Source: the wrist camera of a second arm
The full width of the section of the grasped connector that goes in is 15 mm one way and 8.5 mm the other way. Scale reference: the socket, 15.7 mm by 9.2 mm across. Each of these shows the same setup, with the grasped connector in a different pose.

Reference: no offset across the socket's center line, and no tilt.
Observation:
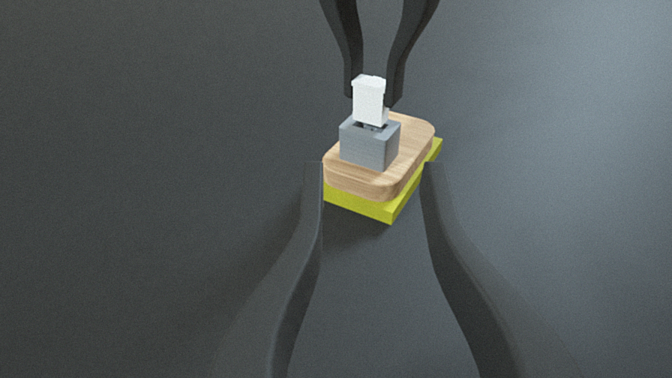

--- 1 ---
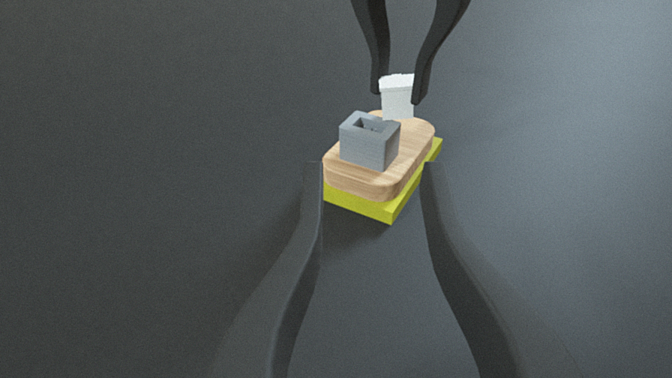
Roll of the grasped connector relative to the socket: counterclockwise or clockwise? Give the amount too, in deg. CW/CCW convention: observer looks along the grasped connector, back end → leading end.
27° counterclockwise
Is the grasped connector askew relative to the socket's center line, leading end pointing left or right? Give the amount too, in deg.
5° right
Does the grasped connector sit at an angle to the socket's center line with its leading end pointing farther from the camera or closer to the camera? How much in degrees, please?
11° farther
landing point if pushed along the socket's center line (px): (397, 116)
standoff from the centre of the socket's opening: 1.6 mm

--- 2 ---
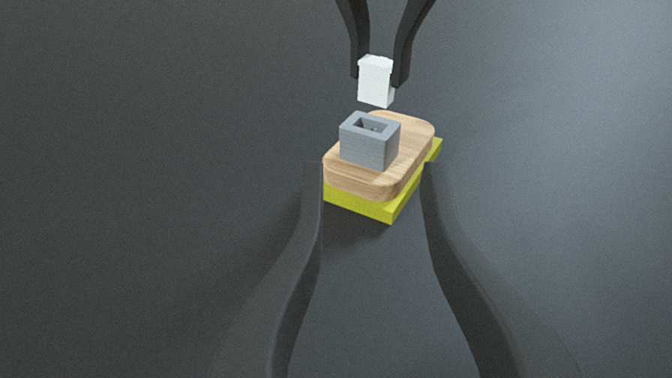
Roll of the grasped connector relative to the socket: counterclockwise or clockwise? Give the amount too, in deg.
0°
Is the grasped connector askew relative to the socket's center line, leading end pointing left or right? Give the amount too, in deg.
2° left
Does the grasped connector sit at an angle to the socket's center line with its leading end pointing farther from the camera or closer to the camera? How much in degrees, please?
1° farther
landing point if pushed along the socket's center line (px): (374, 120)
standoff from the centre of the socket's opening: 10.7 mm

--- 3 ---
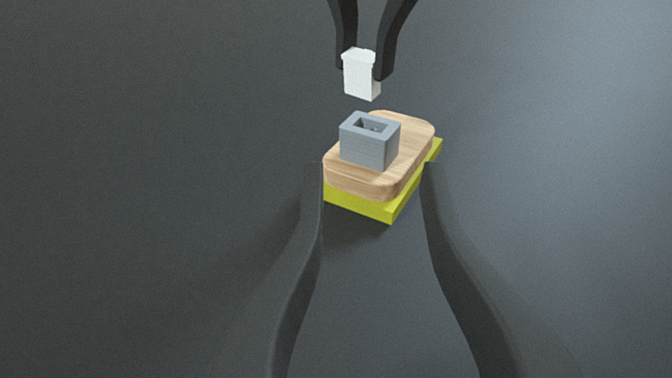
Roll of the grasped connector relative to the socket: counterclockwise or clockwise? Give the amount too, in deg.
6° clockwise
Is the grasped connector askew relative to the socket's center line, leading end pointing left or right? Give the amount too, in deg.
2° right
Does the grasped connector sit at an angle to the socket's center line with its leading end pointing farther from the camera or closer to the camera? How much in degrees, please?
5° farther
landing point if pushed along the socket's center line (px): (361, 117)
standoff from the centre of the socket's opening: 13.6 mm
